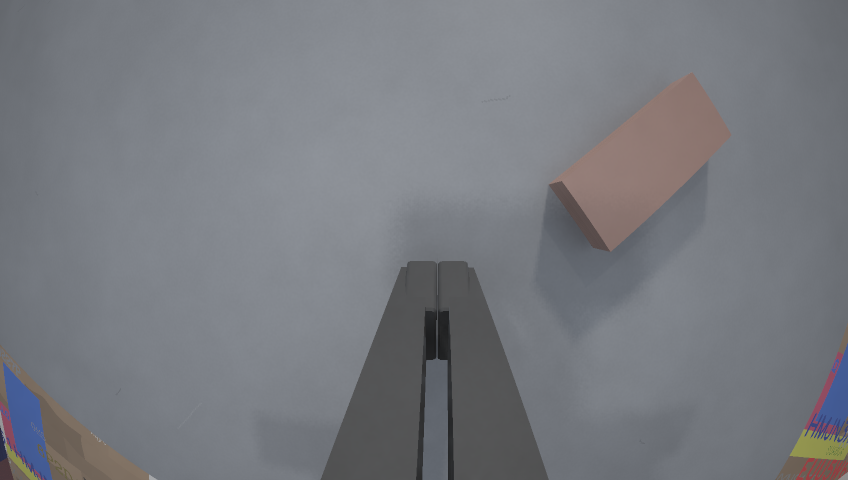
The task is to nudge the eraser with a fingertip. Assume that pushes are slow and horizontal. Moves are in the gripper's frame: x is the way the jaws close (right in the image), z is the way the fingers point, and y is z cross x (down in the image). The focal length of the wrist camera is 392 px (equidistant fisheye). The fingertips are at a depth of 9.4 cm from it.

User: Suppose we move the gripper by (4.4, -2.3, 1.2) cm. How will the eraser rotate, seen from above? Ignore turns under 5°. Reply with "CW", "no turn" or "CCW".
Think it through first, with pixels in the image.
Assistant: The push goes from (437, 286) to (609, 181).
In the image, it goes mostly right.
The center of mass is at (647, 157).
The push's line passes through the center of mass.
Pushing right, through the center of mass, slides it with almost no turn.
Answer: no turn

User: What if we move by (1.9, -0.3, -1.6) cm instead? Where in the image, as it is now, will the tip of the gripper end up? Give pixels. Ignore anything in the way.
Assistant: (530, 321)
